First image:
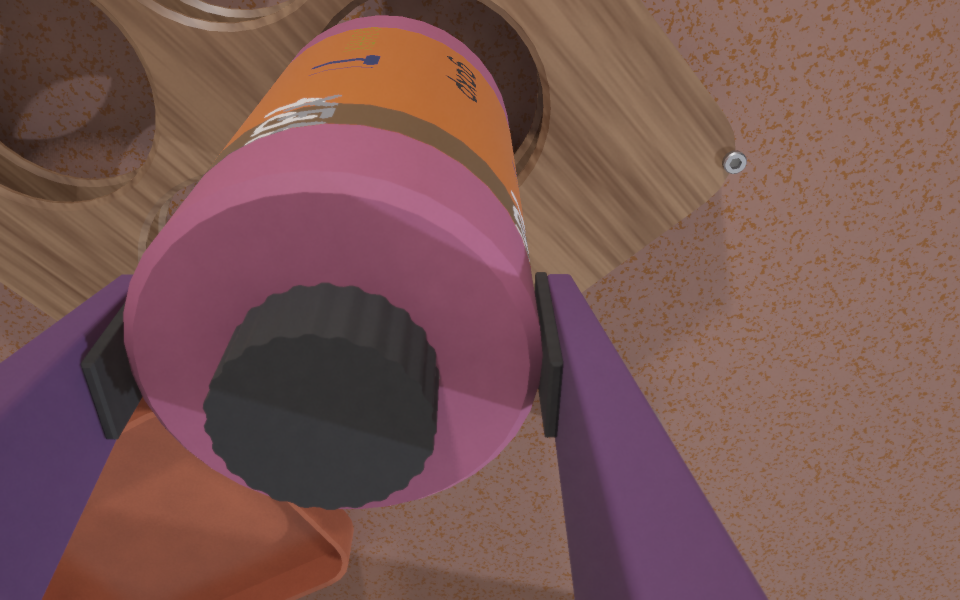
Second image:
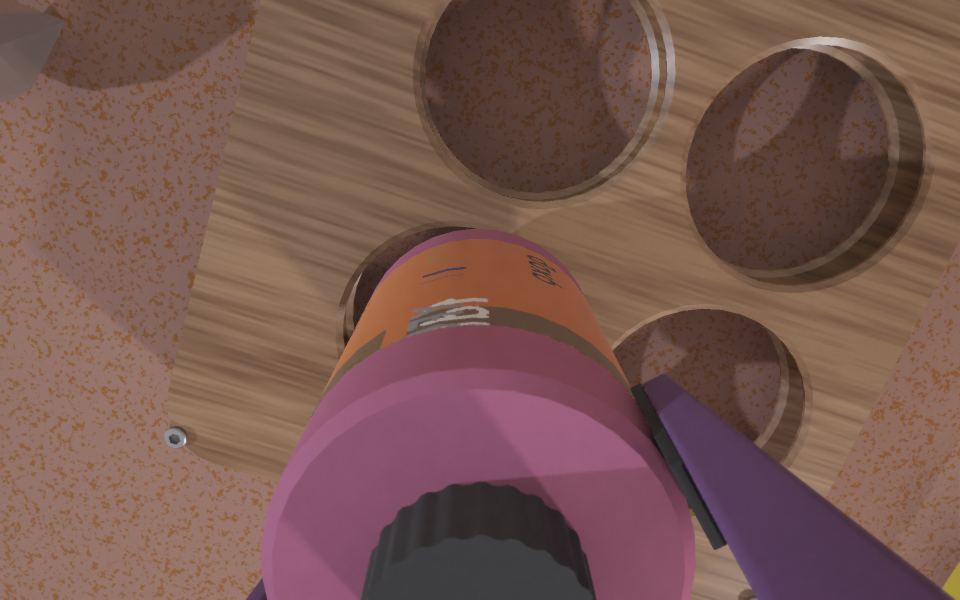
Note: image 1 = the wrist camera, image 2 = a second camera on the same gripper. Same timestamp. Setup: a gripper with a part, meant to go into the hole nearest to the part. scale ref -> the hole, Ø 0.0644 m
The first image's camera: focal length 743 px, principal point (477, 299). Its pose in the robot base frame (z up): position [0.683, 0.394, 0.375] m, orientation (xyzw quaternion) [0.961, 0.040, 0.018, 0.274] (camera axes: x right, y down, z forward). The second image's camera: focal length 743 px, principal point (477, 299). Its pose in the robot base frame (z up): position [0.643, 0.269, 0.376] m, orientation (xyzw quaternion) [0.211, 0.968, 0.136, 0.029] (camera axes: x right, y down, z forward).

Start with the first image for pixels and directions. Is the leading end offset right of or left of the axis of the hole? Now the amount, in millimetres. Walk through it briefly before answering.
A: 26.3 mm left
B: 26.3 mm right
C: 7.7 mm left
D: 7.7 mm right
Leading end at (391, 136), hole at (426, 113)
Gap along the axis ≈ 15.1 mm
Pushed straight in, it lands at (396, 117)
Its miss has a component of 28.4 px left
Scale that way ≈ 3.69 px/mm
Offset = 28.4 / 3.69 = 7.7 mm
Answer: C
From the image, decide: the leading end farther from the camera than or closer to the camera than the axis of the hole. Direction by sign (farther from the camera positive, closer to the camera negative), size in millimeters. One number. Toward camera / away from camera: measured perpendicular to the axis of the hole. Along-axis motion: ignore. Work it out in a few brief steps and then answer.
The first image: leading end at (391, 136), hole at (426, 113)
The second image: leading end at (478, 339), hole at (454, 338)
Let g be the gap along the axis, d the offset away from the first image's camera, and s the offset to the right in the first image
s ≈ -7.7 mm
In the first image it looks 7.1 mm out along the axis: 0.31 g + 0.95 d + 0.06 s = 7.1
In the second image it looks -0.2 mm out along the axis: 0.33 g - 0.88 d + 0.34 s = -0.2
Solving: g = 15.3 mm, d = 3.0 mm
Answer: +3.0
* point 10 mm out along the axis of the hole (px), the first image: (424, 125)
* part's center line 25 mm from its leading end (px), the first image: (382, 173)
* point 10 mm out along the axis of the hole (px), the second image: (453, 350)
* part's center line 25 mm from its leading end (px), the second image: (478, 375)
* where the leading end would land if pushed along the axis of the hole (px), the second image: (477, 322)
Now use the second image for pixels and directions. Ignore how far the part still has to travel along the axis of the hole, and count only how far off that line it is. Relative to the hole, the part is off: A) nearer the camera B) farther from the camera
A
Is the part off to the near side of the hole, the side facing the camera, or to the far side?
near
